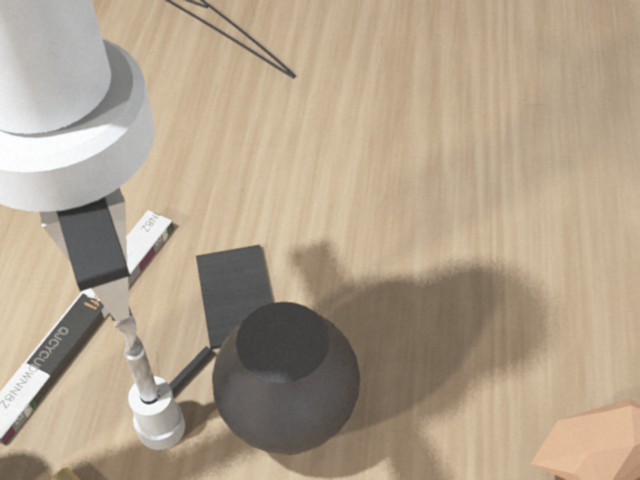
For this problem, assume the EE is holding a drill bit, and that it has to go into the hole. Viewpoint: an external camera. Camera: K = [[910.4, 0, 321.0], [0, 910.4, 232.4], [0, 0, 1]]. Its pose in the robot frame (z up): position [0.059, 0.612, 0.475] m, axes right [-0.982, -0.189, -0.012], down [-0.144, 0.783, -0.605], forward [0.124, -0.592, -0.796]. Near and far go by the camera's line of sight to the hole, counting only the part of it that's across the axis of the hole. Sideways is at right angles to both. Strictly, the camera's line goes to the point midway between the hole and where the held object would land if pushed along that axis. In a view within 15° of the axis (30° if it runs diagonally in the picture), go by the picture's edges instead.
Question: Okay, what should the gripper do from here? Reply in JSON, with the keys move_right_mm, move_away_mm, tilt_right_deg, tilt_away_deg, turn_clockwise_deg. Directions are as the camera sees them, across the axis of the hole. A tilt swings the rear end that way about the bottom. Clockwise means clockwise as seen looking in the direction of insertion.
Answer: {"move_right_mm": 0.0, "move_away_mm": 0.0, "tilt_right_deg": 0, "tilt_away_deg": 0, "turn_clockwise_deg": 0}
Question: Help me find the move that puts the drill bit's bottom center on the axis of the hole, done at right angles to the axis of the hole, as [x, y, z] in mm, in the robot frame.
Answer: [0.0, 0.0, 0.0]
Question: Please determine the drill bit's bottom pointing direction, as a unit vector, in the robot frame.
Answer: [0.00, 0.01, -1.00]
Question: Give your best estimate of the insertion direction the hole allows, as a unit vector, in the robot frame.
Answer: [0.00, 0.00, -1.00]
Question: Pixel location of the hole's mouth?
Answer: [150, 395]
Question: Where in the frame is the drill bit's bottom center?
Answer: [149, 393]
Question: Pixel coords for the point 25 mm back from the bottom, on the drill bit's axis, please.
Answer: [141, 370]
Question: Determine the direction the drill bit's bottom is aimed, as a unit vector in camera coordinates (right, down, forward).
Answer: [0.01, 0.61, 0.79]
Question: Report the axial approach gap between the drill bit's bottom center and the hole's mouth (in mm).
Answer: 2.4 mm
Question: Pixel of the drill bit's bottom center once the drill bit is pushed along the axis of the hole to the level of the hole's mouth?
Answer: [150, 395]
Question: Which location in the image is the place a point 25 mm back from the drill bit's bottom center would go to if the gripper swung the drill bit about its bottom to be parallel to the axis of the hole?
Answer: [141, 370]
